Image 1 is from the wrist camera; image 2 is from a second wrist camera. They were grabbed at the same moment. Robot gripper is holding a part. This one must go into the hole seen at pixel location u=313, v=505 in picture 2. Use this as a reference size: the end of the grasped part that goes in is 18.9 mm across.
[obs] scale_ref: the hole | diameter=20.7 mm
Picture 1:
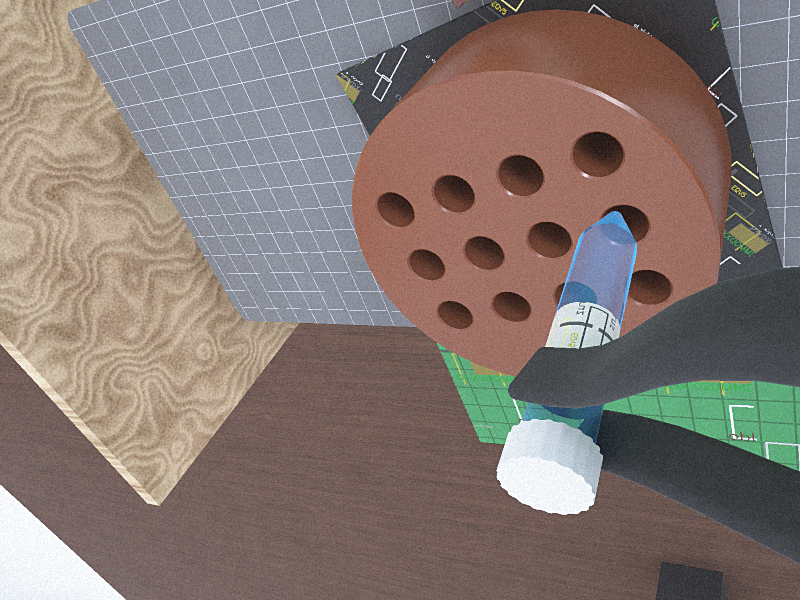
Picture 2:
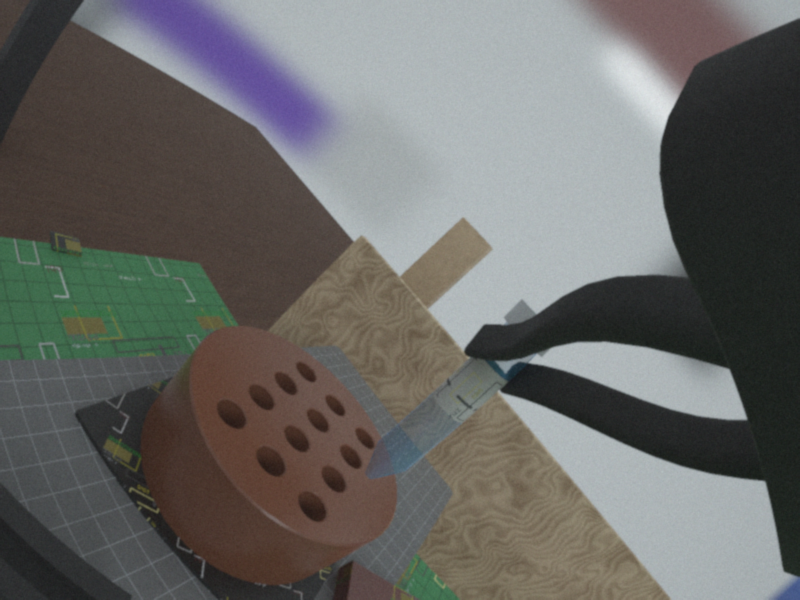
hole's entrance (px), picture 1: [597, 156]
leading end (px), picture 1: [615, 216]
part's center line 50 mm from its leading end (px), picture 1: [588, 316]
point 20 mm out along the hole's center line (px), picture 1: [587, 180]
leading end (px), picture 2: [368, 475]
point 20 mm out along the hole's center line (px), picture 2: [335, 489]
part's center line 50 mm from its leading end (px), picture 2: [442, 412]
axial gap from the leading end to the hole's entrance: 54 mm
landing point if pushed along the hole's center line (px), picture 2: [301, 521]
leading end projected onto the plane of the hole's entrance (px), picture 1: [639, 143]

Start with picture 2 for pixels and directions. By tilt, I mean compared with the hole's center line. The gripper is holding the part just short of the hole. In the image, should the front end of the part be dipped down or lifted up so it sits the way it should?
up

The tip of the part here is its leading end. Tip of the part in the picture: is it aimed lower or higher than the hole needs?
lower

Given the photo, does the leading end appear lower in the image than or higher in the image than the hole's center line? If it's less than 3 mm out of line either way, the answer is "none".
lower

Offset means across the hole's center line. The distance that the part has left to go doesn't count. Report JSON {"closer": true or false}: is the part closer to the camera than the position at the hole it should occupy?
{"closer": true}

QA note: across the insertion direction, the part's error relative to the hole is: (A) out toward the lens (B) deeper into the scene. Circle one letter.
A

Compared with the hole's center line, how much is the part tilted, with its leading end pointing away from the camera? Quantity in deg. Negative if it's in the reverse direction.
1

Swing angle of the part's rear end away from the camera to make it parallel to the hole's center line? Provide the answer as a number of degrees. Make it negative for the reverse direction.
1

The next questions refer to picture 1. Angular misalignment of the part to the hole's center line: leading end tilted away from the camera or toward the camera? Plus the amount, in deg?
toward, 2°
